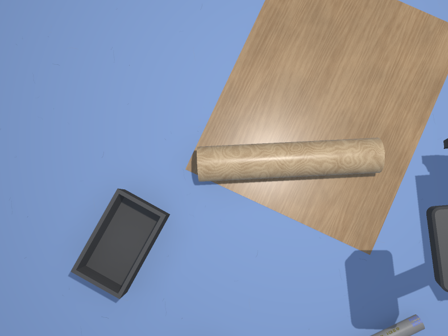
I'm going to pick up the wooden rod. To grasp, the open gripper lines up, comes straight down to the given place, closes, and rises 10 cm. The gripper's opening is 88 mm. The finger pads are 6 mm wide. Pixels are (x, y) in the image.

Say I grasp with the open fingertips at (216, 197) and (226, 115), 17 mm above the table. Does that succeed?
Yes.
